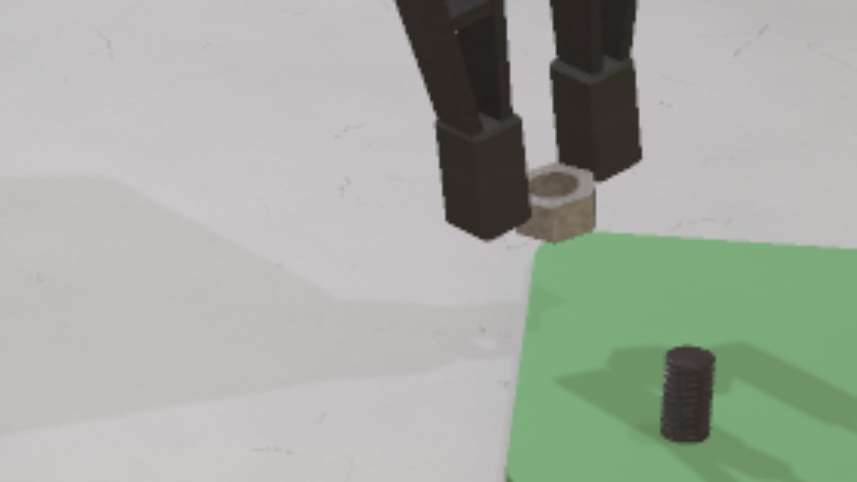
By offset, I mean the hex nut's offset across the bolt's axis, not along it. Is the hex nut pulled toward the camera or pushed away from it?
pushed

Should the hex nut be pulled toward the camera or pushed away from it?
pulled

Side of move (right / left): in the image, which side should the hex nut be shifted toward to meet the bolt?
Right

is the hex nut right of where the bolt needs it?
no

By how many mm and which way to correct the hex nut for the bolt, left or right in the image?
16.8 mm right

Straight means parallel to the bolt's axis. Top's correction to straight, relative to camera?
8° away from the camera.

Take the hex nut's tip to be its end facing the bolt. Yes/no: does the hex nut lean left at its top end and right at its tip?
yes
